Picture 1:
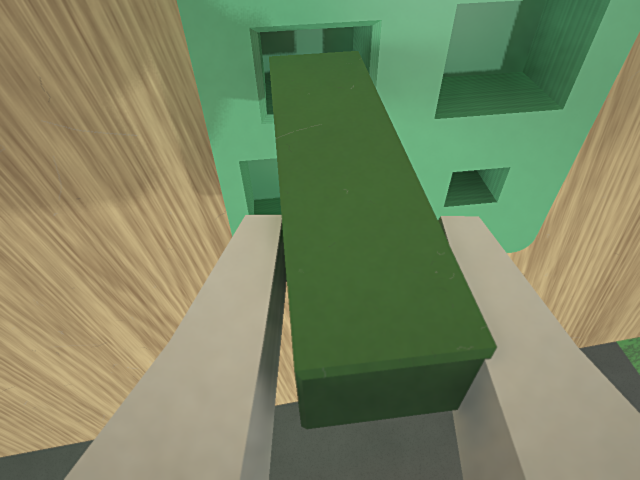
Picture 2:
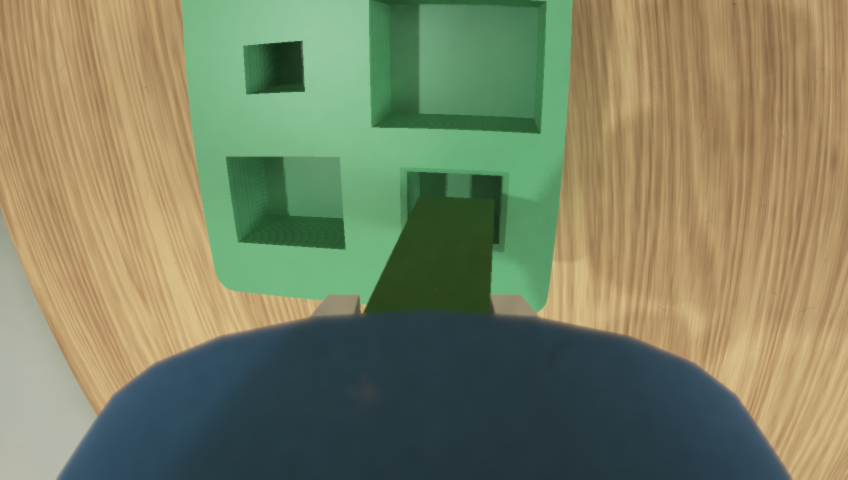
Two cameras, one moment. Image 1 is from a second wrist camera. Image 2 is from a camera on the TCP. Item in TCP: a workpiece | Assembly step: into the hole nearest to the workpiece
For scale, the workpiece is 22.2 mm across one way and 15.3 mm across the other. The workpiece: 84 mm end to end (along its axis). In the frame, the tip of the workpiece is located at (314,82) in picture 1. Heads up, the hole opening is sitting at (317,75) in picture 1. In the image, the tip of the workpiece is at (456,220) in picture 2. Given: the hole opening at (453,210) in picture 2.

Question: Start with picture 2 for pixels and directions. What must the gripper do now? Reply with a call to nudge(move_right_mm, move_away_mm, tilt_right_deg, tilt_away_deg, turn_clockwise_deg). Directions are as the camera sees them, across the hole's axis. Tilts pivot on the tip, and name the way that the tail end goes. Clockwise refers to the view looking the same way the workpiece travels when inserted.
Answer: nudge(-1.6, -0.7, 0, 0, 0)
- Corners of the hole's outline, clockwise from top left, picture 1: (257,35), (374,28), (368,110), (267,117)
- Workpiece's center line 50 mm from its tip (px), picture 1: (345,207)
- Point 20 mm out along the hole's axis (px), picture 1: (326,111)
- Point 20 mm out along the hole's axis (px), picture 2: (446,235)
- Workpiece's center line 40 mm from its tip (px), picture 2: (441,285)
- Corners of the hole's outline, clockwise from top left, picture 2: (405,173), (503,177), (498,246), (406,241)
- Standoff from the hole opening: 6.1 mm
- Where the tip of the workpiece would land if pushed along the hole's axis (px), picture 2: (457,213)
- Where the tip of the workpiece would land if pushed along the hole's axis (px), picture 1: (311,72)
